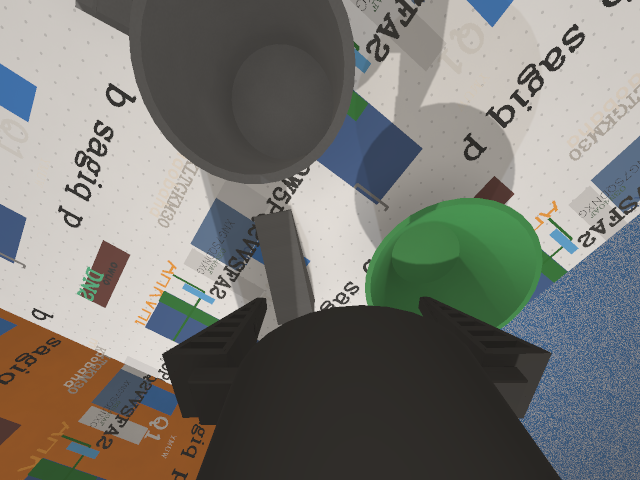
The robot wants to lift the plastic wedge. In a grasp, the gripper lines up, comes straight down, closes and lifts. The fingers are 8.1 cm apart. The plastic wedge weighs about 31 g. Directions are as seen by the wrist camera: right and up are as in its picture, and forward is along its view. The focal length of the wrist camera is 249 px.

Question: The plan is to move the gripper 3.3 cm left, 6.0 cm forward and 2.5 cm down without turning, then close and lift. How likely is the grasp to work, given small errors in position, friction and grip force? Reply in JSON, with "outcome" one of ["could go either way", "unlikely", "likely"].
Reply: {"outcome": "could go either way"}
